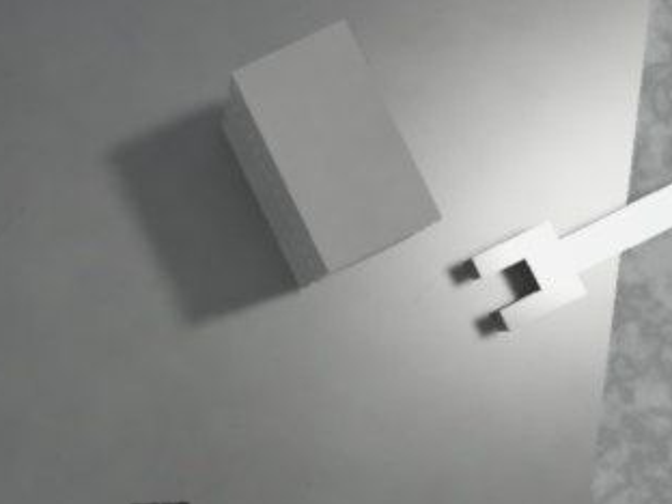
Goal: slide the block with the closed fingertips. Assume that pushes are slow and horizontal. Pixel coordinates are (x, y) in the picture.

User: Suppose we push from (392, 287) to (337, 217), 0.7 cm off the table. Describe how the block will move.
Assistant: It slides along with almost no turn.

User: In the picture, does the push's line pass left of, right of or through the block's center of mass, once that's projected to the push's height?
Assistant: Through it

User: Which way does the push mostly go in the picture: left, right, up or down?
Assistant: up
